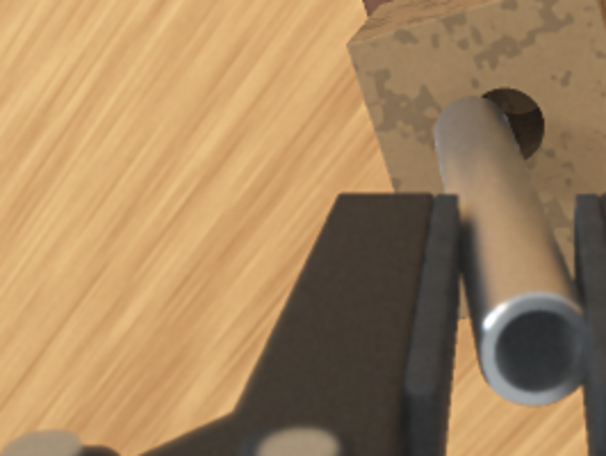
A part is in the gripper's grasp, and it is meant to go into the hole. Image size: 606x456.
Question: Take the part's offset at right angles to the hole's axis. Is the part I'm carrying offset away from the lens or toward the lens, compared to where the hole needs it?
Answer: It's offset away from the lens.
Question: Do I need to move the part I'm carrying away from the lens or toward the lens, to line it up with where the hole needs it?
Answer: I need to move it toward the lens.
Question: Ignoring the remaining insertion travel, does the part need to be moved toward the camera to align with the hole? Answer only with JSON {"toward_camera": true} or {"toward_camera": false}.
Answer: {"toward_camera": true}
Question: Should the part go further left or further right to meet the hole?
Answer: right
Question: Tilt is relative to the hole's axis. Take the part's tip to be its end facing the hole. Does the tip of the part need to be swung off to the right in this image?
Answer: Yes.
